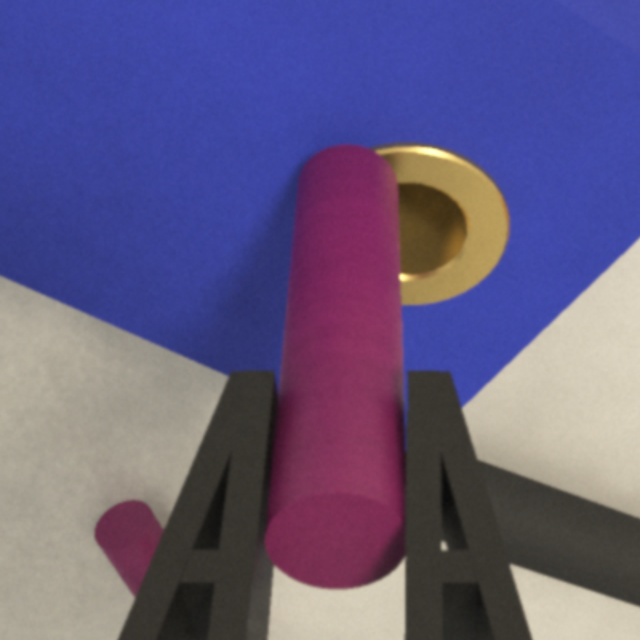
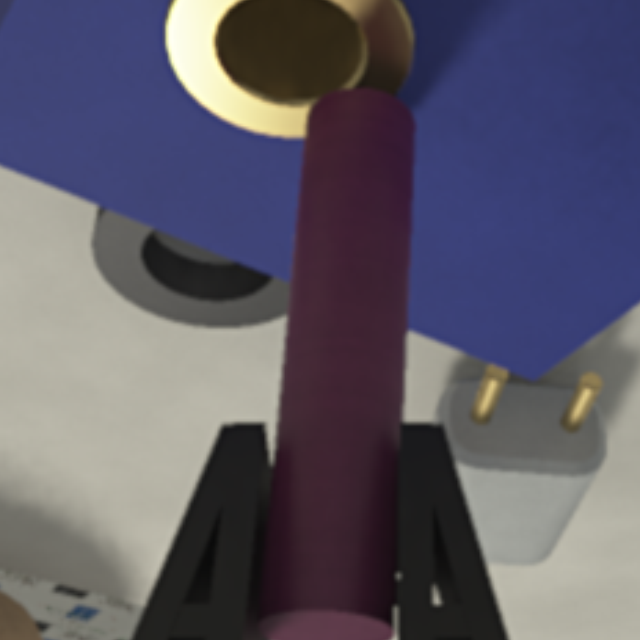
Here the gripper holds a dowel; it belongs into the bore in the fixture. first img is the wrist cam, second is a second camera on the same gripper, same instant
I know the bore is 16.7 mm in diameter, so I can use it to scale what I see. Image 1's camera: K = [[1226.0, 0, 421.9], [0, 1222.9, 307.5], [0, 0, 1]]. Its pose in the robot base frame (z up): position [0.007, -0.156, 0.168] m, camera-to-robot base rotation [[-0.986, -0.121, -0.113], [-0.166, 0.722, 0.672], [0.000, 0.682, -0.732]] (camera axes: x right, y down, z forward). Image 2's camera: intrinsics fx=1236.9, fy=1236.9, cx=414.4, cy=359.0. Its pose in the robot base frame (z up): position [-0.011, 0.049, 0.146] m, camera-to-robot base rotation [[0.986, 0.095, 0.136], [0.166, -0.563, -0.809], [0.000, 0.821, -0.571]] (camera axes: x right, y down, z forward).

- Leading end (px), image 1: [348, 188]
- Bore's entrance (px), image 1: [407, 232]
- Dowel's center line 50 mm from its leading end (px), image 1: [340, 451]
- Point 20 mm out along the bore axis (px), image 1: [406, 332]
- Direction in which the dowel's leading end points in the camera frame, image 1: [-0.03, -0.61, 0.79]
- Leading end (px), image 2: [360, 125]
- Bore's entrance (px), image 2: [290, 50]
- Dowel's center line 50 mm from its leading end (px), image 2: [334, 514]
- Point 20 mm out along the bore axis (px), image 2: [279, 178]
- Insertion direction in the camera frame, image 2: [0.00, -0.82, 0.57]
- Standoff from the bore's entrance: 2 mm
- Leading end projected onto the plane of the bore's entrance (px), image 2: [361, 111]
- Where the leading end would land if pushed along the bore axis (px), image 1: [348, 177]
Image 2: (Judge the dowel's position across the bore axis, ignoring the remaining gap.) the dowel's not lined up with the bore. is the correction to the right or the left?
to the left
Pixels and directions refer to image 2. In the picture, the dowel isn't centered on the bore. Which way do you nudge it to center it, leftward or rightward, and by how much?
Leftward, 9 mm
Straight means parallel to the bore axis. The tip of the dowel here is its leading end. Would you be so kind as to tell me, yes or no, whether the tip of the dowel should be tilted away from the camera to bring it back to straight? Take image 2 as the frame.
Yes
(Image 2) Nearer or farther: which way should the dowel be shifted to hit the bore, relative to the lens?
Nearer
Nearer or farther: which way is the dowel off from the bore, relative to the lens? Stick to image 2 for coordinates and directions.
Farther
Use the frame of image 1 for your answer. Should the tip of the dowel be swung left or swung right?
It should be swung right.
